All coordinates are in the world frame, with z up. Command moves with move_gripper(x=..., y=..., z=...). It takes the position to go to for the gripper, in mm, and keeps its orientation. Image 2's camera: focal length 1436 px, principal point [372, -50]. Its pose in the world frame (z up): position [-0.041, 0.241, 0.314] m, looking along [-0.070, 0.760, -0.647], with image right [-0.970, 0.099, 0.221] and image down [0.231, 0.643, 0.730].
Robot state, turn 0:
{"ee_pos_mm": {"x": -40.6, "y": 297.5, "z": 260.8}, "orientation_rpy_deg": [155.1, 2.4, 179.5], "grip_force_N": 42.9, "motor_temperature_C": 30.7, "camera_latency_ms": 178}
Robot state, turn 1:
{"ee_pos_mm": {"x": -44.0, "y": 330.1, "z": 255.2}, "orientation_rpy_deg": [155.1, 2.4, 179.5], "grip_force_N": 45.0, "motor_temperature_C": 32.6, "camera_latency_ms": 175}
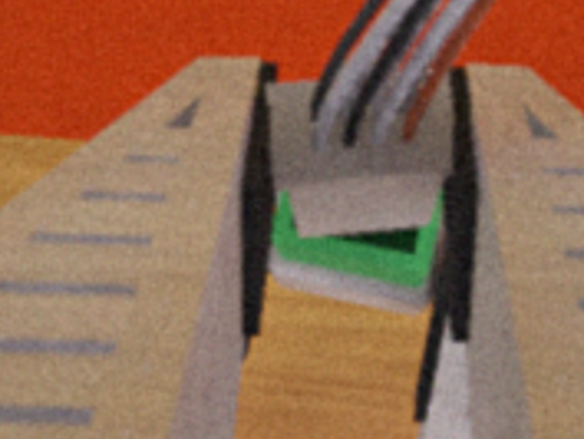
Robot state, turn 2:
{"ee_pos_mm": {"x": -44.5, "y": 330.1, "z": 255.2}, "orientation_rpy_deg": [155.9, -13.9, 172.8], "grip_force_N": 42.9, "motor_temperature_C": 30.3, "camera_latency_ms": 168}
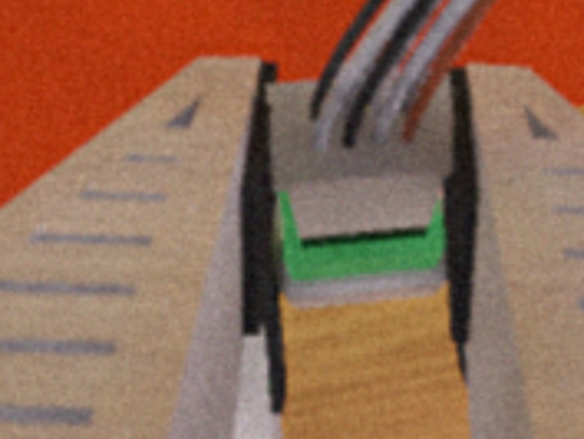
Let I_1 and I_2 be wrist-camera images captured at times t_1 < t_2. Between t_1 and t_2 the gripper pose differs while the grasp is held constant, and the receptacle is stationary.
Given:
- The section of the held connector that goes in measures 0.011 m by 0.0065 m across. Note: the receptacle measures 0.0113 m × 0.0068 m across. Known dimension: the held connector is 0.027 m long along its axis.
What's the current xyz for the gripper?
{"x": -44.5, "y": 330.1, "z": 255.2}

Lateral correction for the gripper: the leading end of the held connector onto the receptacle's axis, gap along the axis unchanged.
move_gripper(x=-44.4, y=330.1, z=255.3)
